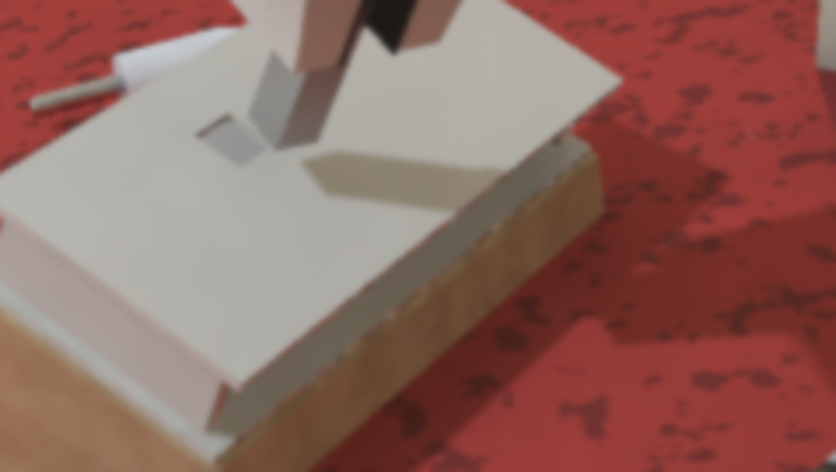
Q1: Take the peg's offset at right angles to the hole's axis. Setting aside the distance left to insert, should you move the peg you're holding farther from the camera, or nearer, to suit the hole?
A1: Farther
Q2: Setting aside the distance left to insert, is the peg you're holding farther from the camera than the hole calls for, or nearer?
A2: Nearer
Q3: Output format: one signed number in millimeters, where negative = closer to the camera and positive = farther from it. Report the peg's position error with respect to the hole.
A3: -2.5
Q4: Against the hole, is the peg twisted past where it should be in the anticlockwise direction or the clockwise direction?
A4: clockwise
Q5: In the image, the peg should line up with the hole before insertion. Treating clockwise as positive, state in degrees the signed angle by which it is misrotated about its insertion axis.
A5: +20°
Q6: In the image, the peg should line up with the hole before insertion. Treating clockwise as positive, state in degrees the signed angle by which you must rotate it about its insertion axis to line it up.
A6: -20°
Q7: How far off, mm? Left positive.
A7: -5.6 mm
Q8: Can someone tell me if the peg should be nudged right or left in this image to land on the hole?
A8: It should be nudged left.
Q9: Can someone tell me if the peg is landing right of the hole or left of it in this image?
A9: It's landing right of it.
